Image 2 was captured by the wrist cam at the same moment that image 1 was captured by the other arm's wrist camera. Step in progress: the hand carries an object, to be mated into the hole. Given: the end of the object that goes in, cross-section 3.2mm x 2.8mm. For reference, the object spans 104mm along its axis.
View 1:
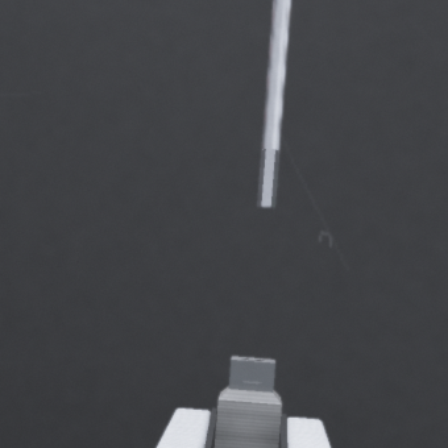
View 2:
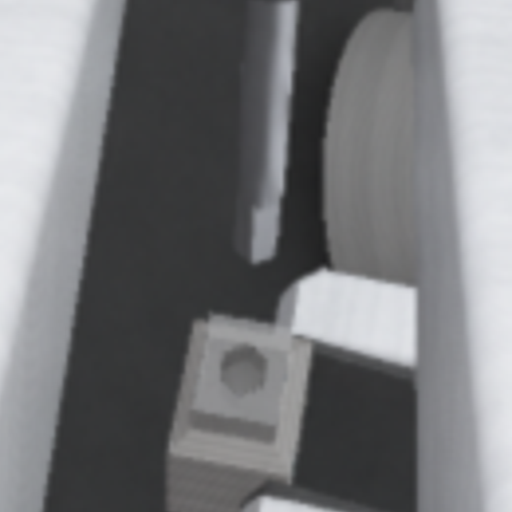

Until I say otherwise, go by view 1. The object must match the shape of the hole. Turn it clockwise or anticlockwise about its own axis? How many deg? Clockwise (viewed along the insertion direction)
0°
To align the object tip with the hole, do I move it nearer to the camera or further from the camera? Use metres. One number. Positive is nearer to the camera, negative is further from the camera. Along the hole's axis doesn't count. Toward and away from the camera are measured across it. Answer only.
-0.0002
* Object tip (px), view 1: (266, 208)
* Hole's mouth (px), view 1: (253, 359)
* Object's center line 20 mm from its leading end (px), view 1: (275, 93)
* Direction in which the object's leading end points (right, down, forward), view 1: [-0.08, 1.00, -0.06]
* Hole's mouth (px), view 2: (243, 368)
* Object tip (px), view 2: (255, 242)
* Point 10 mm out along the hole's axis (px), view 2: (246, 323)
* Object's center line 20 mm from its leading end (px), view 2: (263, 124)
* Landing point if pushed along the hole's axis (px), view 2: (246, 367)
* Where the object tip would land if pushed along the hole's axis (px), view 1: (254, 359)
